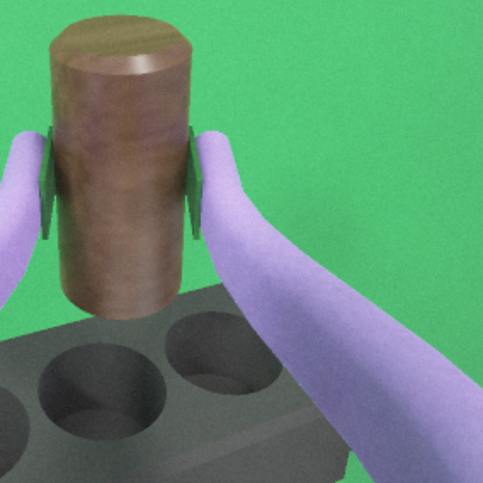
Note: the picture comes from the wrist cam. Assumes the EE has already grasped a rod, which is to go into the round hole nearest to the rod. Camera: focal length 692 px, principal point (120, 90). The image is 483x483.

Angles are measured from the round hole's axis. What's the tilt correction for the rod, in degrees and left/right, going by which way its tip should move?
2.9° left
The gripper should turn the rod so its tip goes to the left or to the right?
So the tip goes to the left.
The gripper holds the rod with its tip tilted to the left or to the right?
The tip is tilted to the right.
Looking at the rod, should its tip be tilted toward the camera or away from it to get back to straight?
toward
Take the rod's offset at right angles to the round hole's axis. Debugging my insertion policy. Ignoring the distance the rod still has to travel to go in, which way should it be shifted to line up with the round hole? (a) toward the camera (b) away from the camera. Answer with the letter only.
b
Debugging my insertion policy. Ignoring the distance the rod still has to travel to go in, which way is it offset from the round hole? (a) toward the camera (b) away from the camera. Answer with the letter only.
a
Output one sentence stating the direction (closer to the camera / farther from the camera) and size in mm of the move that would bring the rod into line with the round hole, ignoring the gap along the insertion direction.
Move it 0.9 mm farther from the camera.
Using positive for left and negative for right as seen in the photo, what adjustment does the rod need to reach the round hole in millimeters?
+2.4 mm
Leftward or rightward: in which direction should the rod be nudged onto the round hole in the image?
Leftward
